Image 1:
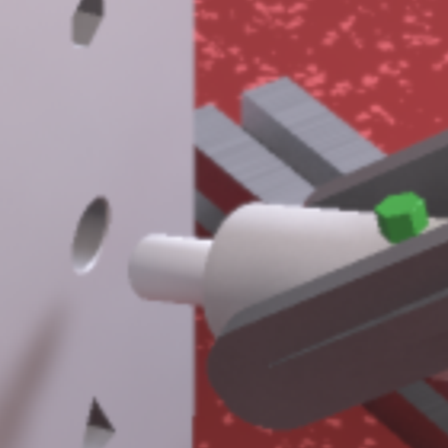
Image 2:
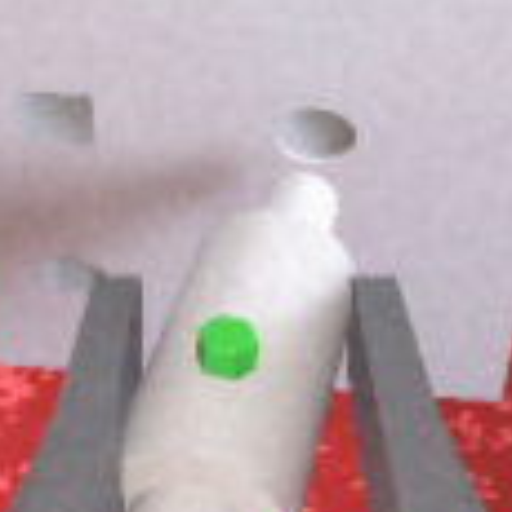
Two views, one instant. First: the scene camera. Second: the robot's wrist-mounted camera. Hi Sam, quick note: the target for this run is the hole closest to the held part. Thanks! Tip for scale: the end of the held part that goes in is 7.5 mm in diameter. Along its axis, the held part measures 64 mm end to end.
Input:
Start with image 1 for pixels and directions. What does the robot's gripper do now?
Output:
Tilt the held part's tail end 7 deg down in the image and 17 deg away from the camera, pivoting on its tip. Shift the held part 1.9 mm up in the image and 0.6 mm toward the camera. Then push it straight in.
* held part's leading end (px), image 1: x=148, y=267
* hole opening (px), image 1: x=91, y=234
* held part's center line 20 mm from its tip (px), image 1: x=290, y=282
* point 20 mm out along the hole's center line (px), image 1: x=250, y=276
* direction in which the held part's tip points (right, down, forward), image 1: [-0.91, -0.04, 0.42]
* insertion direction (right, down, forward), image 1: [-0.96, -0.22, 0.16]
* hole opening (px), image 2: x=314, y=136
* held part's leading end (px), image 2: x=303, y=199
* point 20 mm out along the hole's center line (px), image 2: x=304, y=283
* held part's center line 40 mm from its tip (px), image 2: x=216, y=450
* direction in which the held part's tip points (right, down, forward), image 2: [0.22, -0.49, 0.84]
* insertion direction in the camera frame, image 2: [0.08, -0.72, 0.69]
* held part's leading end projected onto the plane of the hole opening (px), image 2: x=307, y=146
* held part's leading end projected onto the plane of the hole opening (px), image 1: x=88, y=251
